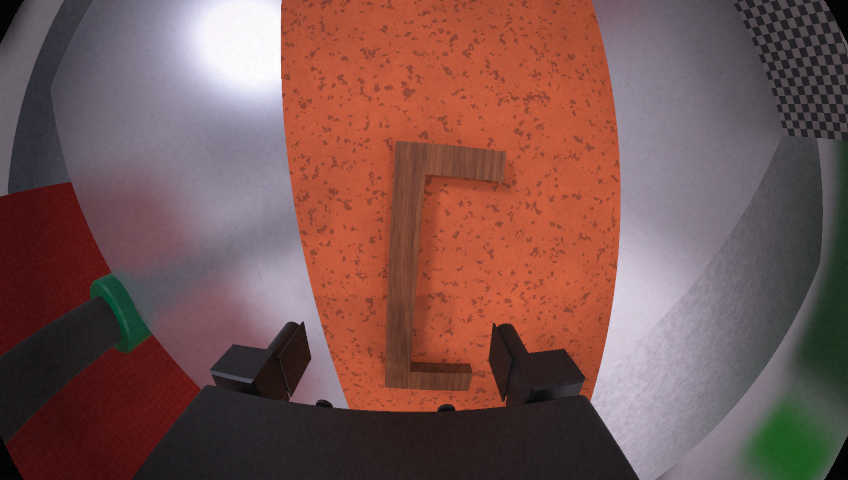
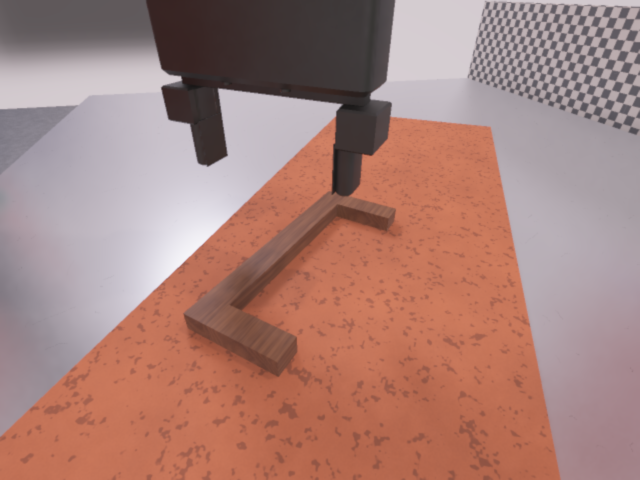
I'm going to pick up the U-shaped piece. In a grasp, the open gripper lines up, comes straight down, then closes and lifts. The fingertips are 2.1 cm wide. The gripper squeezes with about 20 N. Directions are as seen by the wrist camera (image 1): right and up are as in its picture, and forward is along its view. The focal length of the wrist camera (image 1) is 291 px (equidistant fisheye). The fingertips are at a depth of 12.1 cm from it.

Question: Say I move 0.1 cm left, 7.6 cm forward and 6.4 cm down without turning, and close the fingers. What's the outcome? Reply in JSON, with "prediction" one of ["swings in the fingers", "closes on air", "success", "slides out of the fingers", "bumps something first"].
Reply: {"prediction": "bumps something first"}
